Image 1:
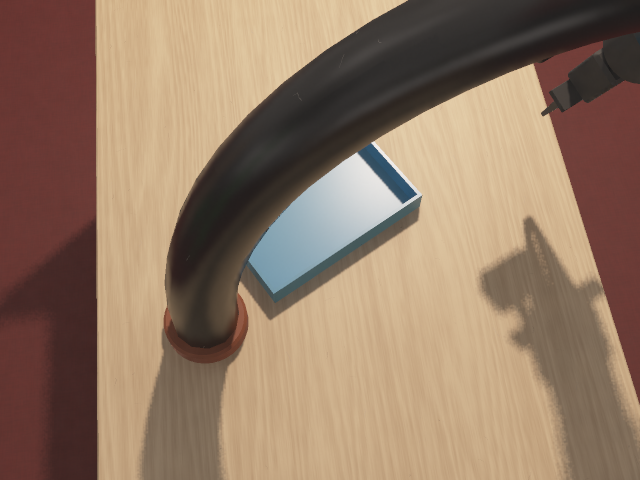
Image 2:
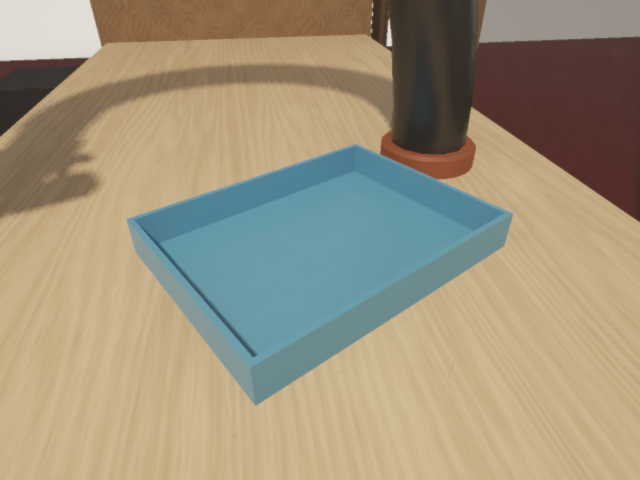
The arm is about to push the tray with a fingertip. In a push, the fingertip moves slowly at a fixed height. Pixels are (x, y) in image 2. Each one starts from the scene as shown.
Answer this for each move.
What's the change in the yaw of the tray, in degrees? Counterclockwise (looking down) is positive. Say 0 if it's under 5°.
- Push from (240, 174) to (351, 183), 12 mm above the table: -17
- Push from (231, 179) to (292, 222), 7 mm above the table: 0
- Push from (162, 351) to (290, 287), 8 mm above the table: 6
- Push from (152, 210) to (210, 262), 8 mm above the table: 18
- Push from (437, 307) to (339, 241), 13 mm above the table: 0
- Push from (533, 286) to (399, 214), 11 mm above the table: 24
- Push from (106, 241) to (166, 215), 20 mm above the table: -10
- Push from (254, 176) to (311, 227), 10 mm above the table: 0
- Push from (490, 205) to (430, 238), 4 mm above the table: -7
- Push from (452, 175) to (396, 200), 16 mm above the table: 0
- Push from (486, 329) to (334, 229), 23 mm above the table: 0
